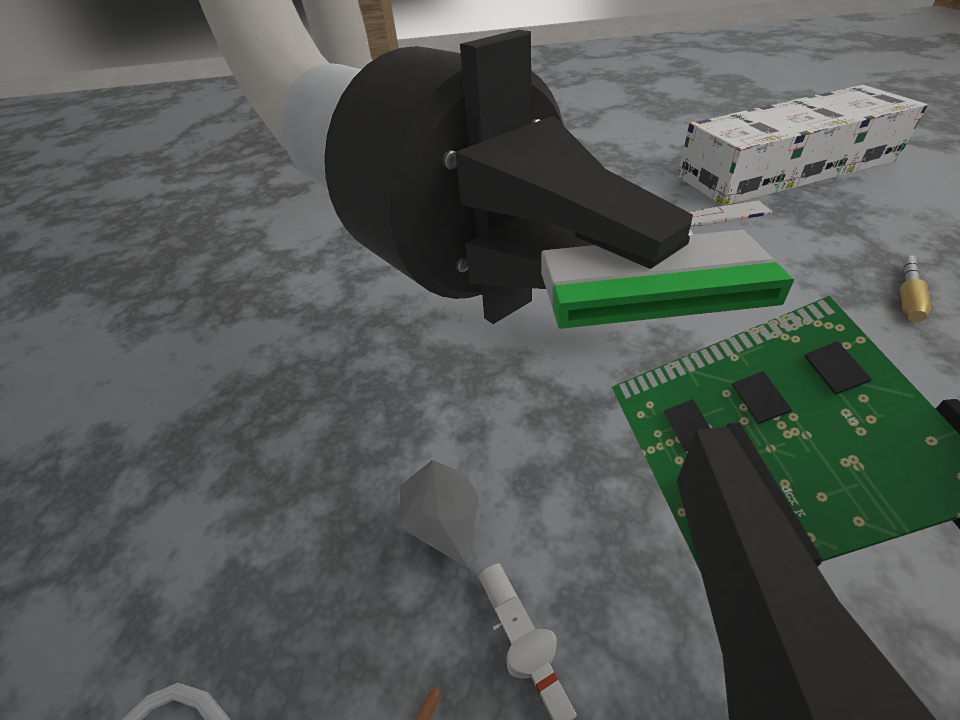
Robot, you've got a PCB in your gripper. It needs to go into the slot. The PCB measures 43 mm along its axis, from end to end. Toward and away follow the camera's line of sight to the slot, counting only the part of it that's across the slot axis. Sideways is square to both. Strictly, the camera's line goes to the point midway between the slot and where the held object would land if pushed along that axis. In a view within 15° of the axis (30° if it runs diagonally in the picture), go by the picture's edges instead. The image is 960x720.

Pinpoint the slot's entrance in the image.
(674,304)
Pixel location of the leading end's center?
(715,344)
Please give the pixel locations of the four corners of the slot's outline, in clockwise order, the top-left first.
(568,310), (782,287), (777,298), (567,320)
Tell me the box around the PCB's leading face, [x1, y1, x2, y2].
[613, 296, 826, 388]
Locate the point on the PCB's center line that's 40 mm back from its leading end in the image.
(844,533)
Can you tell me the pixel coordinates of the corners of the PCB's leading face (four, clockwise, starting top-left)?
(613,385), (826,296), (825,300), (614,388)
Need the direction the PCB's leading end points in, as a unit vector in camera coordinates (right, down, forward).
[-0.24, -0.78, 0.58]
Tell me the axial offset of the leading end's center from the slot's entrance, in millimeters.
10.8 mm
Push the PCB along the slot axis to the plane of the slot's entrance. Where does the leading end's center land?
(694,313)
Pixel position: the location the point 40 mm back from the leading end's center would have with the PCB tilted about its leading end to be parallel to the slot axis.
(833,520)
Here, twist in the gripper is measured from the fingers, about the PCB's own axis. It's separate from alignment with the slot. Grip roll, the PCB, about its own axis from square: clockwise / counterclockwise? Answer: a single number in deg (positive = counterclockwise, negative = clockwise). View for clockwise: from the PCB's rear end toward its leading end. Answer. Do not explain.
+20
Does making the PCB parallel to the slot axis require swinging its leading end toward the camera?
No
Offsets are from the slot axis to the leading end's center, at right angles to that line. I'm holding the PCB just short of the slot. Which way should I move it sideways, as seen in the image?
Left.
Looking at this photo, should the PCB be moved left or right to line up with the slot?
It should be moved left.
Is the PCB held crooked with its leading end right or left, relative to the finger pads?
Left
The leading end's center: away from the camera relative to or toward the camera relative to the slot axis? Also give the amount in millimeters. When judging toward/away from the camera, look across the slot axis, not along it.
Away, 5.8 mm
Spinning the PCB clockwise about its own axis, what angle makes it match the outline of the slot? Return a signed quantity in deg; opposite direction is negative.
+21
